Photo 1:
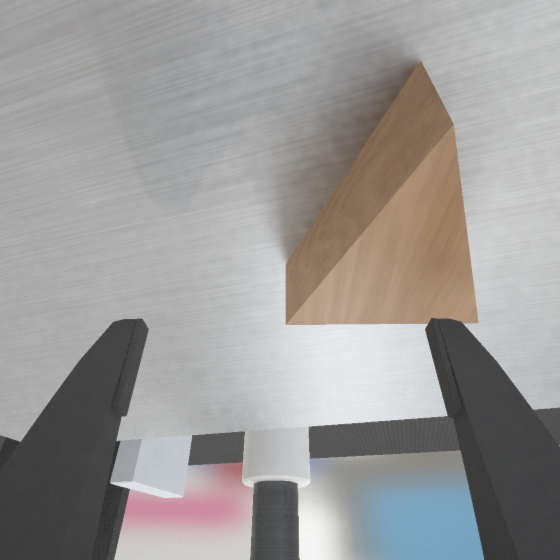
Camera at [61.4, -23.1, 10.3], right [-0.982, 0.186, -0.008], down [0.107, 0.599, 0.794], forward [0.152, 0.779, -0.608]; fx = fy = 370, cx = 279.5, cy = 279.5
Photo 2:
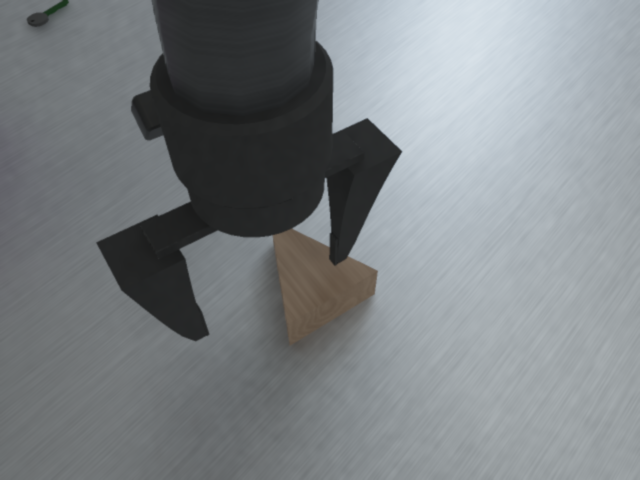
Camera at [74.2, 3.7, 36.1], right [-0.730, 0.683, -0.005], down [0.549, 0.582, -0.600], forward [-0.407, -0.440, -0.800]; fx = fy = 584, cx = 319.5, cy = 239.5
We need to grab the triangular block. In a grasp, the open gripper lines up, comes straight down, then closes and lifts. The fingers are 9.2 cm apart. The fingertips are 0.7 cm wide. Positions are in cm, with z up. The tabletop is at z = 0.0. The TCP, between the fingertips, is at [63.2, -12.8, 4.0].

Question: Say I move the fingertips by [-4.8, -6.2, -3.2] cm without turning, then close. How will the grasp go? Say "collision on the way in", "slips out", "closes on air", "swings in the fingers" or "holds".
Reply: closes on air

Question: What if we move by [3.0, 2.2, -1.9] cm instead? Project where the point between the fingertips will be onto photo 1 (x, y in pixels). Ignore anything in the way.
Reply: [223, 317]
